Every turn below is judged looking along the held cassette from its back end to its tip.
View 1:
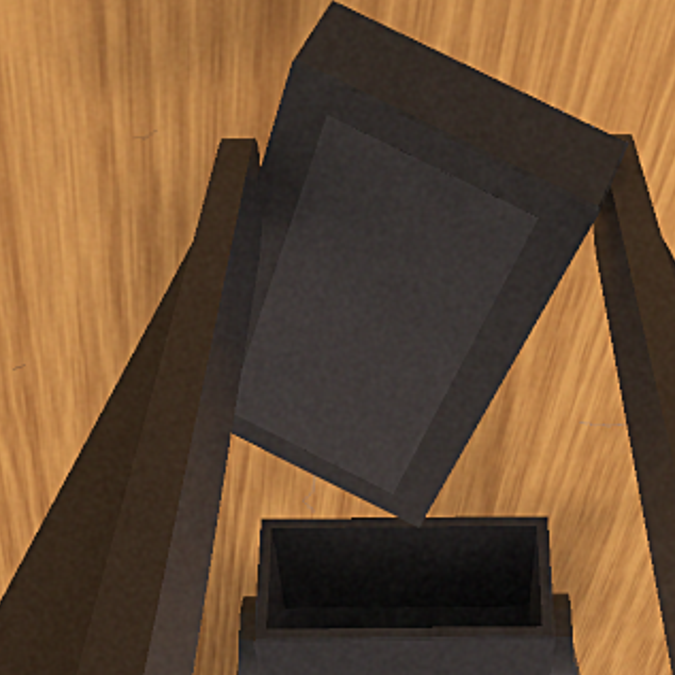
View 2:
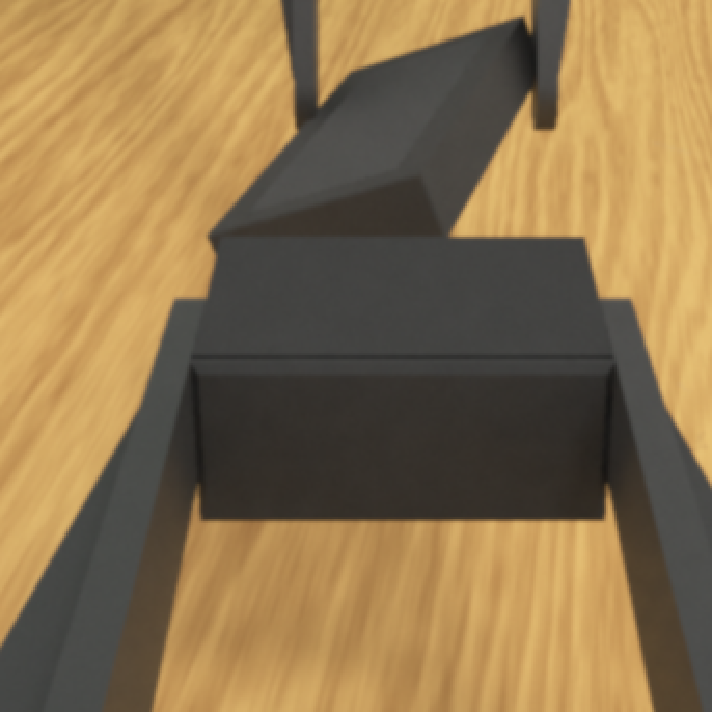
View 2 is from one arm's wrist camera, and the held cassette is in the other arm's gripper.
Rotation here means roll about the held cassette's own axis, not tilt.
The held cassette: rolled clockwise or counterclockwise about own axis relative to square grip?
Clockwise

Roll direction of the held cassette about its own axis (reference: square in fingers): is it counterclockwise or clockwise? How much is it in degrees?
Clockwise, 23 degrees
